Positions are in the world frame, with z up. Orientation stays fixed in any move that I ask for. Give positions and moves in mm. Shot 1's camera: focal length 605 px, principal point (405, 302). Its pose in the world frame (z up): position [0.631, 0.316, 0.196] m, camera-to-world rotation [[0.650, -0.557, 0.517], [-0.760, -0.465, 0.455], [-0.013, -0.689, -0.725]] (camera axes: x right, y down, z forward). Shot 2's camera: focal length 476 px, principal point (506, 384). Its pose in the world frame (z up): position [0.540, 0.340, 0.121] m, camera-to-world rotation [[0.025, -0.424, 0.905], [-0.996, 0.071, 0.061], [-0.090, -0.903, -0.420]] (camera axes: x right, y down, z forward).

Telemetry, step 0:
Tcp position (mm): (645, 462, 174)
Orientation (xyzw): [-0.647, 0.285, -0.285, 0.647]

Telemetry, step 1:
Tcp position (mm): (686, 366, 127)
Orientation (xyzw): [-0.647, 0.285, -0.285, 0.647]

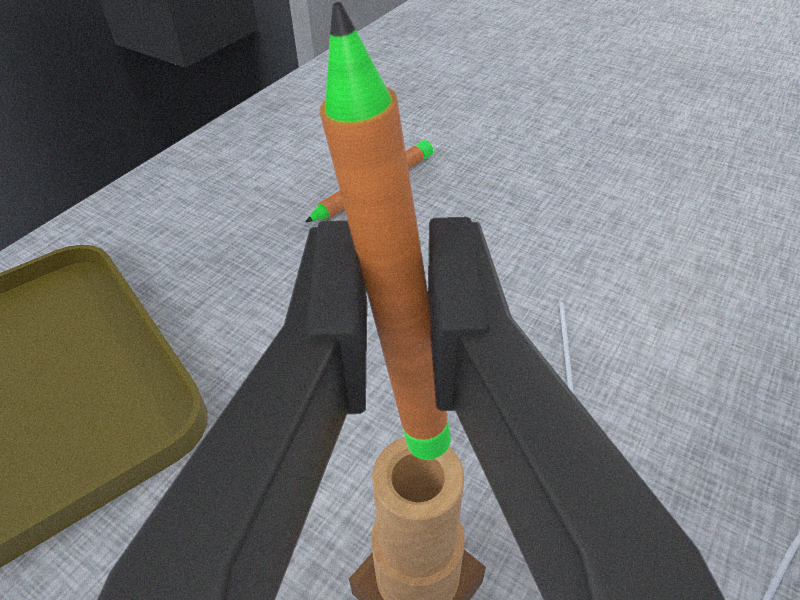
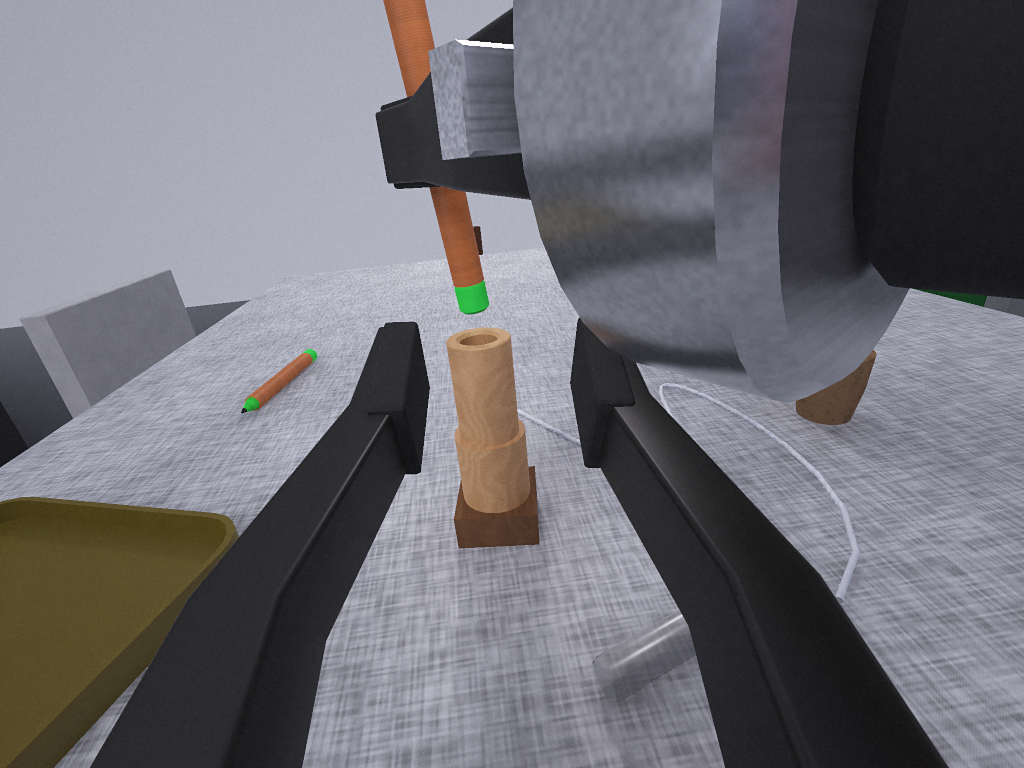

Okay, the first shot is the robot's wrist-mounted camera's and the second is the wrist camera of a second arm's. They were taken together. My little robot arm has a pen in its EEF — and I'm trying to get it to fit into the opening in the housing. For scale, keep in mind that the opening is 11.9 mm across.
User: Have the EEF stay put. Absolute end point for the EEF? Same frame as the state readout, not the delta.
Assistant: (686, 366, 127)
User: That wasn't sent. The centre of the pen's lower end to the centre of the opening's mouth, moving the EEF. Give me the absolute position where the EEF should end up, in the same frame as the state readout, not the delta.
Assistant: (682, 366, 119)
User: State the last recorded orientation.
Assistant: [-0.647, 0.285, -0.285, 0.647]
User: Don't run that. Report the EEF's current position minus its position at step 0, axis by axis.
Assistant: (41, -96, -47)
